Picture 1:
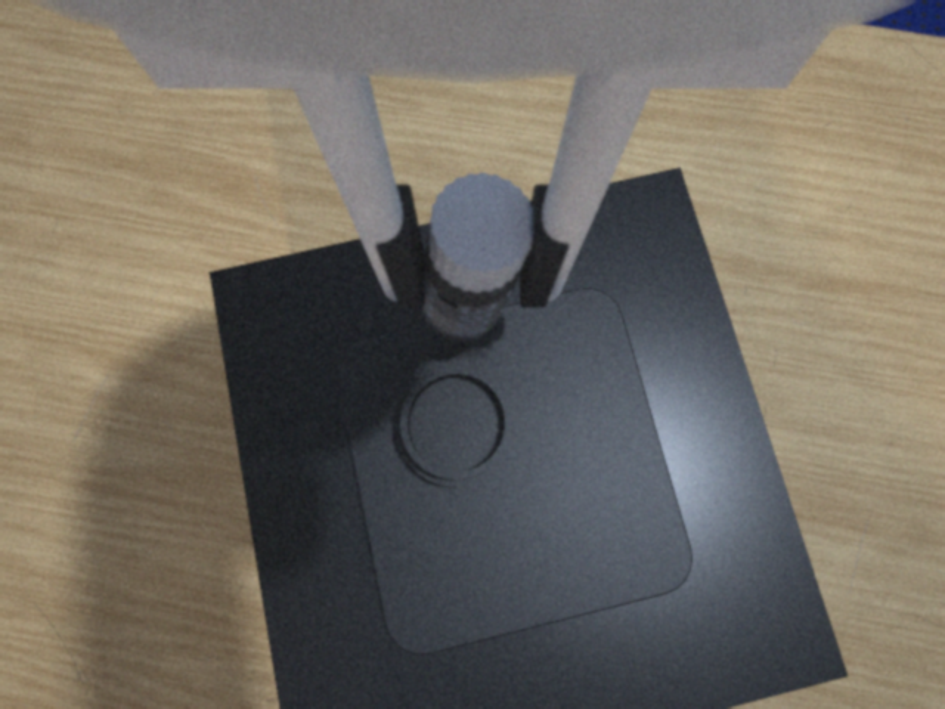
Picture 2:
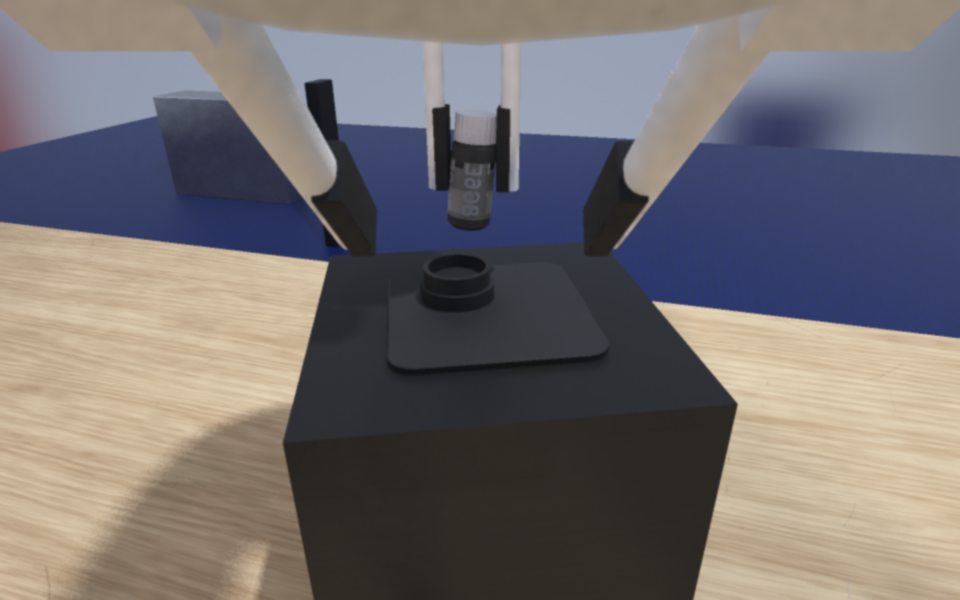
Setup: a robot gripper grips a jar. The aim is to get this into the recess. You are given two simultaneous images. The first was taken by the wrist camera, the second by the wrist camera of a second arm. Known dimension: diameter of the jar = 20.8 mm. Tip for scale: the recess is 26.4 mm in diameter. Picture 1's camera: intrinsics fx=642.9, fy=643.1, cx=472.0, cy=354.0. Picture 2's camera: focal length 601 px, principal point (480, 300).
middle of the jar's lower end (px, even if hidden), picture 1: (461, 305)
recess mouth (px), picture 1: (456, 422)
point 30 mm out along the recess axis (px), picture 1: (453, 408)
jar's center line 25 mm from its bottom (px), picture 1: (469, 273)
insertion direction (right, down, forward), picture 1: [0.00, 0.20, 0.98]
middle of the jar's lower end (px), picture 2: (468, 224)
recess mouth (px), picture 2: (456, 265)
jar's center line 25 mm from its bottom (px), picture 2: (472, 174)
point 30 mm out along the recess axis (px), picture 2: (455, 201)
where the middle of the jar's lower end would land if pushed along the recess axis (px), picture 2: (468, 241)
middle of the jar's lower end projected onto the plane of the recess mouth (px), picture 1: (461, 314)
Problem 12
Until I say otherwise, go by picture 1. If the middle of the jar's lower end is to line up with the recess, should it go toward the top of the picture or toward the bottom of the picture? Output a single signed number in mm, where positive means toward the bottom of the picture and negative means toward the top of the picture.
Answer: 30.0
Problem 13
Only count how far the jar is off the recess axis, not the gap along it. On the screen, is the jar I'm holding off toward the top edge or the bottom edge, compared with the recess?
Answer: top
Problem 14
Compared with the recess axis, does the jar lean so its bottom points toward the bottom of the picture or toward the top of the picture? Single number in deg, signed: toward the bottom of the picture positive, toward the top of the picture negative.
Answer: 1
